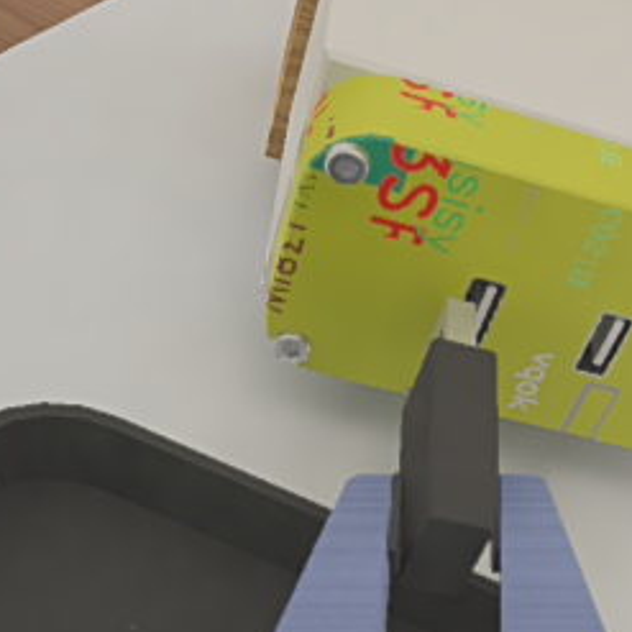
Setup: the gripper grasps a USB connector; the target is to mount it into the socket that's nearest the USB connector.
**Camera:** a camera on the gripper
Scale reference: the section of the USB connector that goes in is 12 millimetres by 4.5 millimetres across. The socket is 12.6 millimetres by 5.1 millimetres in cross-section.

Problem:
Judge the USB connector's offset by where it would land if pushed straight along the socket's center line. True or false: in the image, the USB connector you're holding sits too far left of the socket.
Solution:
True

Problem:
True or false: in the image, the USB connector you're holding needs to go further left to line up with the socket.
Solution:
False

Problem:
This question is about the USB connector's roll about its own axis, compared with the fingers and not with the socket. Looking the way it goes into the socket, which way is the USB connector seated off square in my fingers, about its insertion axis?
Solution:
Clockwise

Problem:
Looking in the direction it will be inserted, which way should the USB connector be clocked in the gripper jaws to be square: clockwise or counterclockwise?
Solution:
Counterclockwise

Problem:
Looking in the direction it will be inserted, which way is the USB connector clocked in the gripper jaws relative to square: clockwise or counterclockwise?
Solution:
Clockwise
